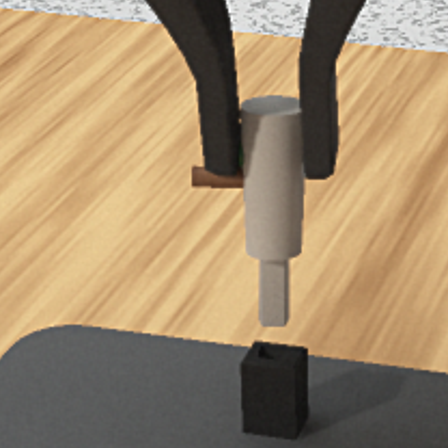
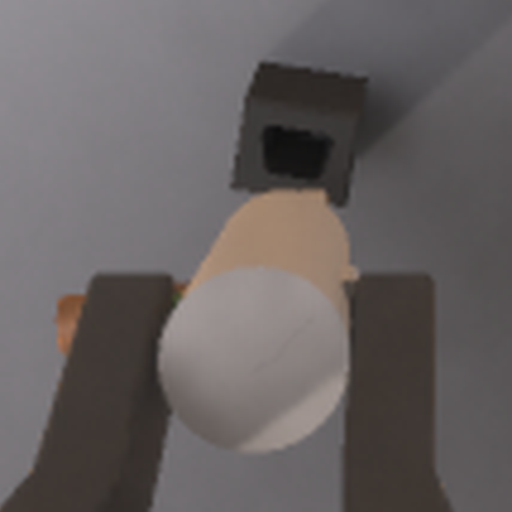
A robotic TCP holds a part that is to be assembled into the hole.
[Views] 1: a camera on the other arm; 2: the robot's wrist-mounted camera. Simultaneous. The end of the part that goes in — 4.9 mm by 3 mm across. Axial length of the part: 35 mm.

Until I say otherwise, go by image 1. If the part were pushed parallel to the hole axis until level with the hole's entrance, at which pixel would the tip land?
(274, 361)
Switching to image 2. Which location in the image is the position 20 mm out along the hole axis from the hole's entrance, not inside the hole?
(273, 234)
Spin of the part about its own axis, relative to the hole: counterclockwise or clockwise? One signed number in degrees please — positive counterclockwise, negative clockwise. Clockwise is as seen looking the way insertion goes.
15
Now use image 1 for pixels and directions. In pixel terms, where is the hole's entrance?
(274, 353)
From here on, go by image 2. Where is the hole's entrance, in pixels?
(295, 153)
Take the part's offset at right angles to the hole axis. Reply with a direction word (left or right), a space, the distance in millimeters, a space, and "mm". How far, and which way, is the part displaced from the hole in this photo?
right 1 mm
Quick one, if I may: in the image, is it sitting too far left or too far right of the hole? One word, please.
right
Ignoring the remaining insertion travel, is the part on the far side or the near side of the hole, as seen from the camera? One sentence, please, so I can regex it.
It is on the far side.
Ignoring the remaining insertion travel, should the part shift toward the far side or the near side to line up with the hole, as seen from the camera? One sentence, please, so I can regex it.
It should shift toward the near side.
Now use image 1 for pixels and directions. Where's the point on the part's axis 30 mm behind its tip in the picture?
(274, 138)
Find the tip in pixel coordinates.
(273, 322)
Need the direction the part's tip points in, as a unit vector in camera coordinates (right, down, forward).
[-0.02, 0.96, 0.27]
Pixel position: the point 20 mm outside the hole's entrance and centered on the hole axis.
(271, 239)
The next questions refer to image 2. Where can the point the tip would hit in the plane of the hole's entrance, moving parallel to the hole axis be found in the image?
(301, 186)
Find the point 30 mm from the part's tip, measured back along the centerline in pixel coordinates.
(262, 331)
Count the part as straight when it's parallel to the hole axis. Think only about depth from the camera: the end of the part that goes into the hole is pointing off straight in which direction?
Away from the camera
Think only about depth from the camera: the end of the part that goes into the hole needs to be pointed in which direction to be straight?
Toward the camera
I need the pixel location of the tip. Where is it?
(294, 213)
